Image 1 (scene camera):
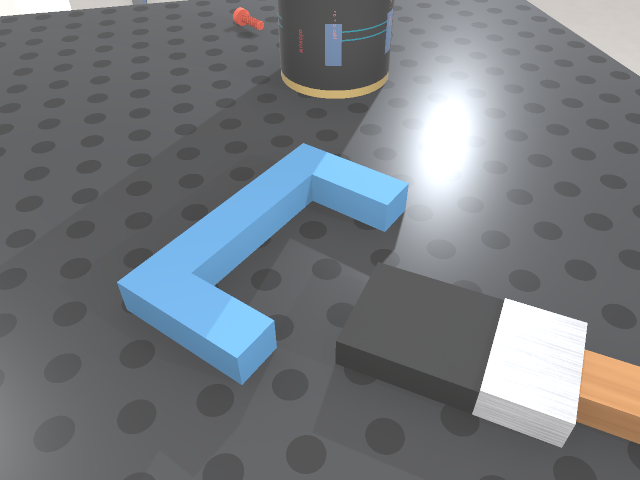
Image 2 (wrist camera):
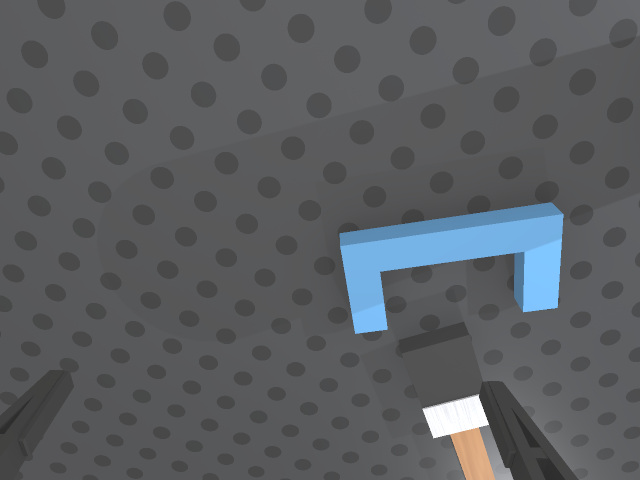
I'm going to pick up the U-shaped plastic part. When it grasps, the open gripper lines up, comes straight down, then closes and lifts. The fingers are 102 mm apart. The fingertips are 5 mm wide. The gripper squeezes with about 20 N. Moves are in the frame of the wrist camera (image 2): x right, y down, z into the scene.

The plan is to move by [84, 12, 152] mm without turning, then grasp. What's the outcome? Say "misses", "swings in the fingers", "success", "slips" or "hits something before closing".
hits something before closing

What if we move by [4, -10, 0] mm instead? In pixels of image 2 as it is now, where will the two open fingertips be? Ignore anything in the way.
[89, 338] and [496, 349]

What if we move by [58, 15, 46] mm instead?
[309, 383] and [605, 390]

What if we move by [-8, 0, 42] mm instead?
[111, 343] and [414, 350]

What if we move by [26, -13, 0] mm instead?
[175, 327] and [582, 337]

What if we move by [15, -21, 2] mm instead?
[136, 294] and [537, 304]

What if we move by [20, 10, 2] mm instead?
[154, 415] and [555, 425]
